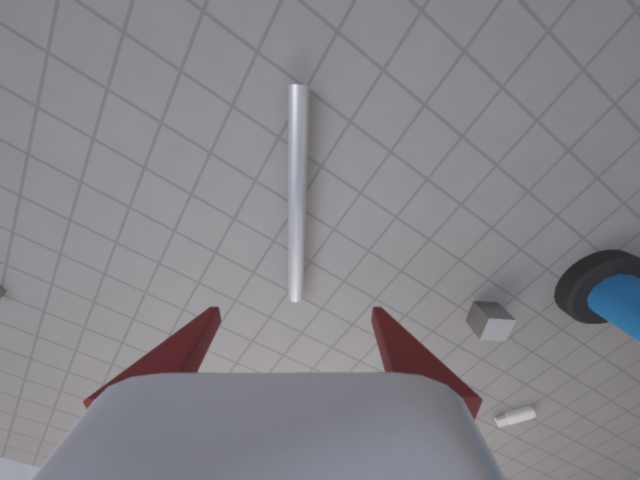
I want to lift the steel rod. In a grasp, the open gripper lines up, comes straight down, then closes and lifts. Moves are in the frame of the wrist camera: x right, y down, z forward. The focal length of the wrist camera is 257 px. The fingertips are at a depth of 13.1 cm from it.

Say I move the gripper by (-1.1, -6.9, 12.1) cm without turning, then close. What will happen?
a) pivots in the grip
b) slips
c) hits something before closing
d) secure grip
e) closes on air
d

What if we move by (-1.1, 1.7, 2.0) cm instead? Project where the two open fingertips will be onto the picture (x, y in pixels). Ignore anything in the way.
(214, 334) and (346, 333)

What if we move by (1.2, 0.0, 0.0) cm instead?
(243, 313) and (394, 313)

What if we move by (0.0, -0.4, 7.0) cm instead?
(255, 282) and (353, 282)

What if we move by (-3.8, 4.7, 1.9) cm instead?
(166, 386) and (299, 385)
